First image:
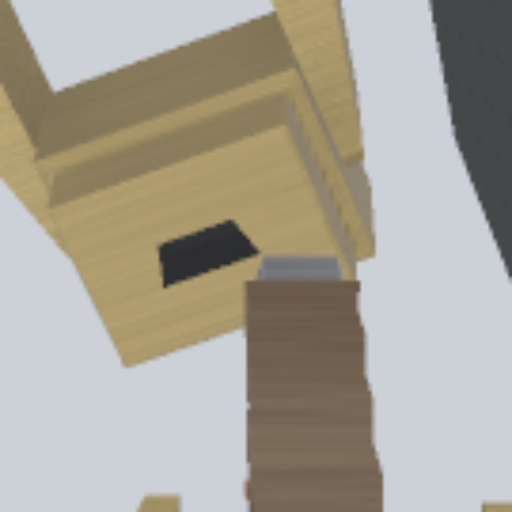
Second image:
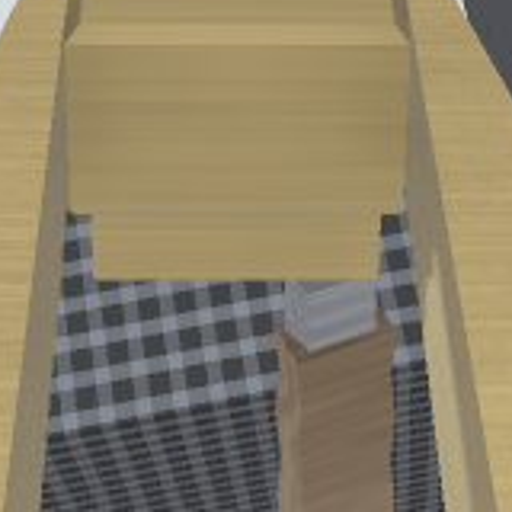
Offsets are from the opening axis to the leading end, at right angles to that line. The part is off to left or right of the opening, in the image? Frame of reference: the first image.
Right

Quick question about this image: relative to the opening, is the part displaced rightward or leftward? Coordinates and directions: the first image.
It's displaced rightward.

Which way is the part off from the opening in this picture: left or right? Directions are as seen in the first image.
right

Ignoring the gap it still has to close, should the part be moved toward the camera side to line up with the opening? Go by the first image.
No

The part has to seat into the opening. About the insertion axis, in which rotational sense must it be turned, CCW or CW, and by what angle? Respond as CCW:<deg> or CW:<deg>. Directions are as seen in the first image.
CCW:23
